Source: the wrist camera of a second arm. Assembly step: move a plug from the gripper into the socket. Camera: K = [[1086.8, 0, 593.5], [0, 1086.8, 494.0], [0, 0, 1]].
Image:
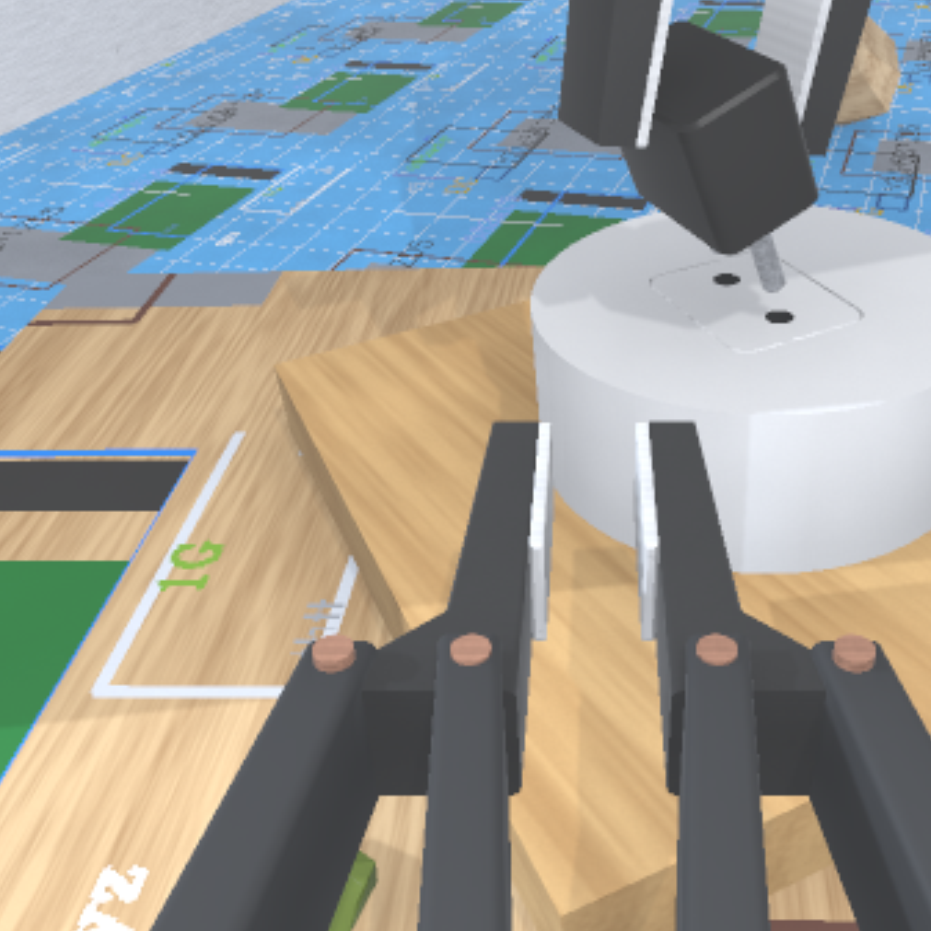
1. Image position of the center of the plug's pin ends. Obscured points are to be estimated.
(747, 267)
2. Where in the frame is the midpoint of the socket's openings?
(752, 297)
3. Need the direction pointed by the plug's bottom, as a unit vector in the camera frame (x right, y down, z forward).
[0.36, 0.64, 0.68]
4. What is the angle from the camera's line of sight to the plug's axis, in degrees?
55 degrees
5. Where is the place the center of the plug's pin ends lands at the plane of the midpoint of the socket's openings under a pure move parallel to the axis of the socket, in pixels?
(746, 299)
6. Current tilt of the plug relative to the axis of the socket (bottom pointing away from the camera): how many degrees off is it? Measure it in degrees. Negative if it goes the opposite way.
12
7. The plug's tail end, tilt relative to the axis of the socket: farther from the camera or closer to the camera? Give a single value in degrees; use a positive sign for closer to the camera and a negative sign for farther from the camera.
12
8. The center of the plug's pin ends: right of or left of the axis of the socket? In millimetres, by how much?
Left, 1.2 mm
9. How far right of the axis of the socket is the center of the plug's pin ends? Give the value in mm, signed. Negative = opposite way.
-1.2
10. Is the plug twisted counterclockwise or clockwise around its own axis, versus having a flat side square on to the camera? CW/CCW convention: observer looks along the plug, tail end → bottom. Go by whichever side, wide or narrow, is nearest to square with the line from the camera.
Counterclockwise
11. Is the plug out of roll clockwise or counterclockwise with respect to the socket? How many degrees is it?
Clockwise, 1 degree
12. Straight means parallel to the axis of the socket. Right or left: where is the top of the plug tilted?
left
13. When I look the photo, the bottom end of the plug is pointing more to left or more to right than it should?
right
